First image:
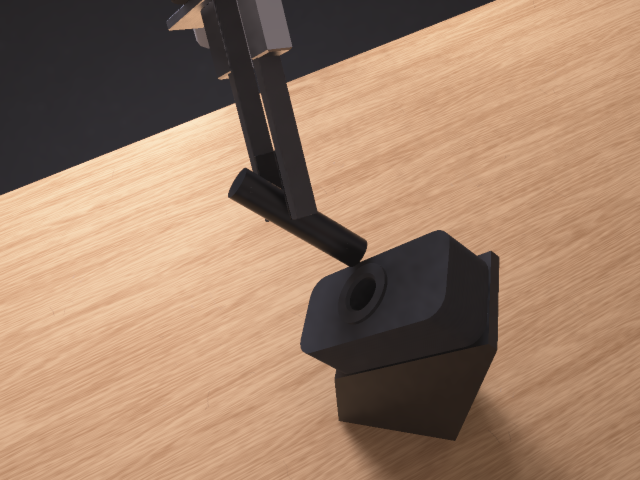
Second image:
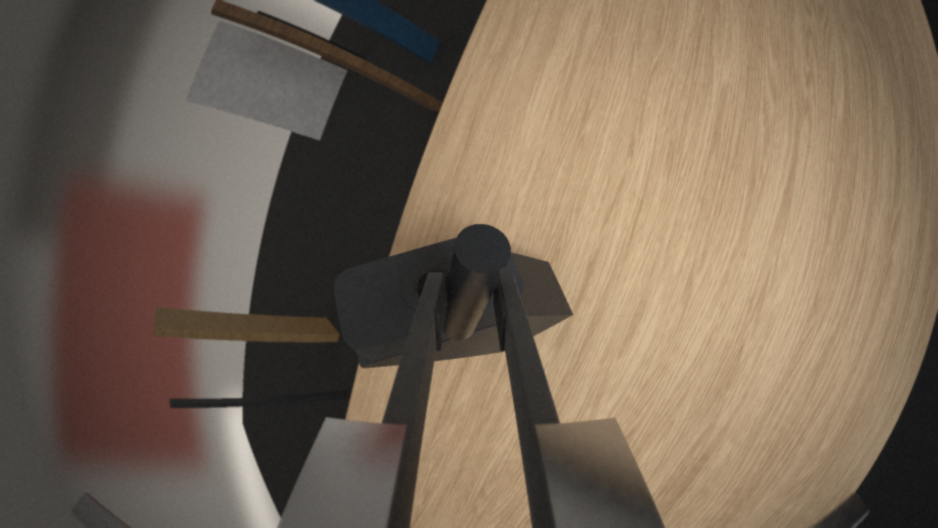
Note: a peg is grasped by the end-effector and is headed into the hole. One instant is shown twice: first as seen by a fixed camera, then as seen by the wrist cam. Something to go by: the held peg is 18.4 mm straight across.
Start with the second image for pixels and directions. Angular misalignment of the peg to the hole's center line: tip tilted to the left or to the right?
Left
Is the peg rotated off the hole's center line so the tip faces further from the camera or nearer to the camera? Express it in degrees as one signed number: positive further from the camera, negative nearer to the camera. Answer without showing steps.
0
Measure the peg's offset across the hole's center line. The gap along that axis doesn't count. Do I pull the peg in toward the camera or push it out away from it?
Push it out away from the camera, 25.0 mm.
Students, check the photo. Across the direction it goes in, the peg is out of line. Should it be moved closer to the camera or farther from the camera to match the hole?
Farther
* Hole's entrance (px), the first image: (360, 292)
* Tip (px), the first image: (357, 252)
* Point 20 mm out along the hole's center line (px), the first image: (333, 275)
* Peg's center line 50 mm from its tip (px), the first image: (286, 211)
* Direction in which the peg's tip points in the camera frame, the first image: [0.80, 0.47, 0.38]
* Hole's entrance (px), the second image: (434, 285)
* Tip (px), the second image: (458, 324)
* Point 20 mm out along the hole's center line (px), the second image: (431, 270)
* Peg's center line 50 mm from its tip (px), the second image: (470, 287)
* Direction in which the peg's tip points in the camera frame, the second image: [-0.13, 0.46, 0.88]
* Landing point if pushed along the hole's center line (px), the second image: (458, 325)
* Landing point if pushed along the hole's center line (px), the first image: (360, 255)
